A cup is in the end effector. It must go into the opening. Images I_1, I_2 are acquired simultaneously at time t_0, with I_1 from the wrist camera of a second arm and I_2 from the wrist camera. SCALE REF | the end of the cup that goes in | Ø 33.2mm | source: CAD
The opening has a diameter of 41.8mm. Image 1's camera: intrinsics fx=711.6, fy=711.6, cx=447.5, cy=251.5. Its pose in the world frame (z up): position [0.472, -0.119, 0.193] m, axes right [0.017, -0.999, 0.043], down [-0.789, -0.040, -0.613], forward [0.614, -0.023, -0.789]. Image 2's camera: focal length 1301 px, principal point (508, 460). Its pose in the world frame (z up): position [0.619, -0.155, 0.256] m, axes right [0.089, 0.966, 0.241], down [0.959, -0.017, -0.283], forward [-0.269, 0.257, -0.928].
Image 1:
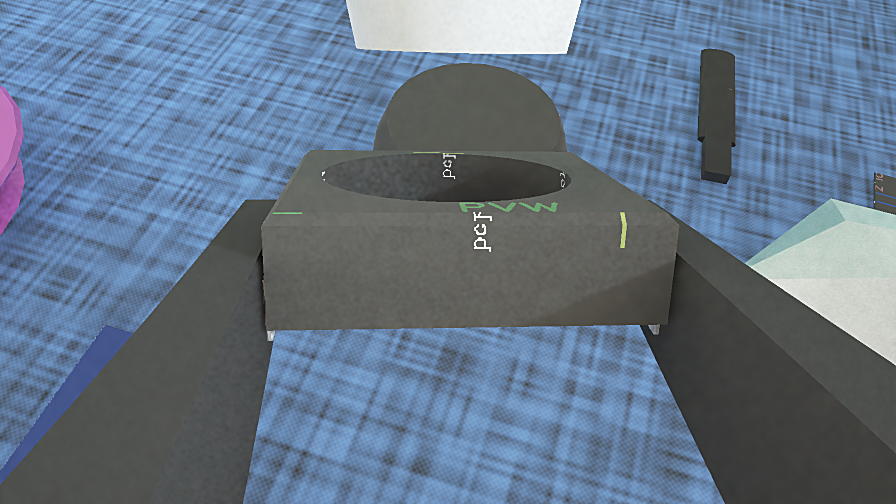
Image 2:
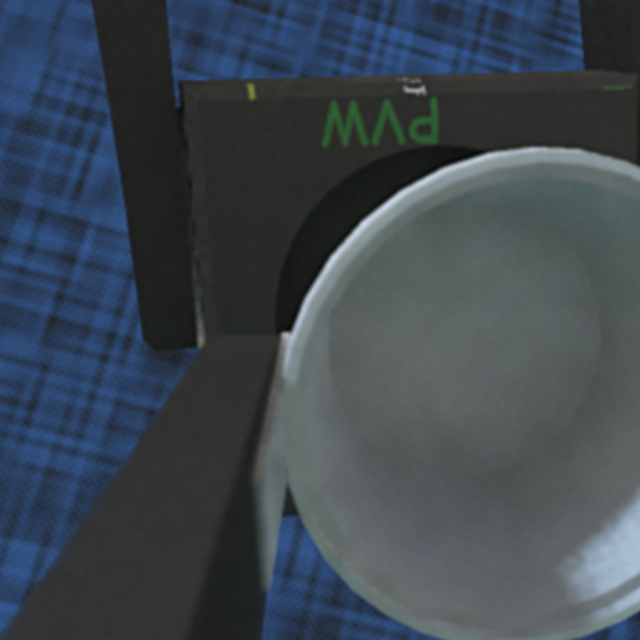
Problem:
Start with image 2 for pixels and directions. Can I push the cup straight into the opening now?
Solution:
Yes. It's lined up and straight, so guide it straight in.
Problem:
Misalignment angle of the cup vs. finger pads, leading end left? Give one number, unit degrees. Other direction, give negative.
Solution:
11.2
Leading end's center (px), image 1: (461, 50)
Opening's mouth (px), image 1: (446, 173)
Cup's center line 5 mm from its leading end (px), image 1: (462, 17)
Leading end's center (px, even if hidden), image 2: (466, 341)
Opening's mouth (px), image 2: (441, 314)
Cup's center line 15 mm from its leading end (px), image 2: (501, 376)
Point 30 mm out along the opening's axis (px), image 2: (505, 375)
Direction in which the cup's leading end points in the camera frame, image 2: [-0.27, -0.32, 0.91]
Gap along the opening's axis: 20 mm
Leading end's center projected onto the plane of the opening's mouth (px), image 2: (427, 303)
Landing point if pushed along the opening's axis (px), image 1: (458, 175)
